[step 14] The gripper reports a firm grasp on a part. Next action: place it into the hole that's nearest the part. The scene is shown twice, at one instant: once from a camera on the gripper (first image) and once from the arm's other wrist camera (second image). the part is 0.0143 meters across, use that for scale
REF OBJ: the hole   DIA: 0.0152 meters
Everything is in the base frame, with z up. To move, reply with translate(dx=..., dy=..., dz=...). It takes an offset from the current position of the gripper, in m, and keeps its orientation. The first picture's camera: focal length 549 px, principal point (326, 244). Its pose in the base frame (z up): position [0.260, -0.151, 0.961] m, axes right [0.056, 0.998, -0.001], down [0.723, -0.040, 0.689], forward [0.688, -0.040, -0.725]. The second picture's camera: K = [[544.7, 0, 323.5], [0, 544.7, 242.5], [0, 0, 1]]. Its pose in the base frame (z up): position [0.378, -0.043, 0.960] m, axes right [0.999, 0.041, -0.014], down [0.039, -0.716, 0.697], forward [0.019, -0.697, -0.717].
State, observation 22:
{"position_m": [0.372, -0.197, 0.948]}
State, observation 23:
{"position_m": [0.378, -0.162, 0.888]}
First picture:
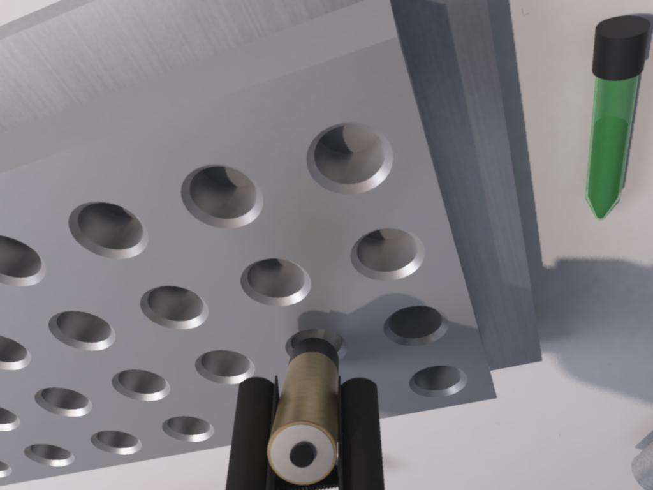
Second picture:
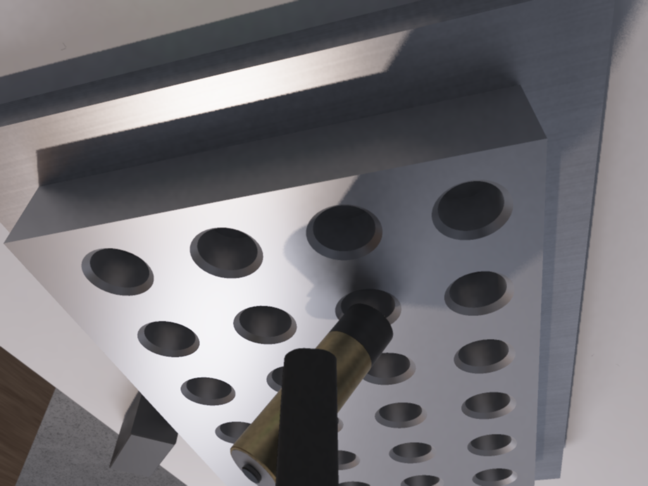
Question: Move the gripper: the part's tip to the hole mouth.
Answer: translate(dx=-0.001, dy=0.001, dz=-0.004)
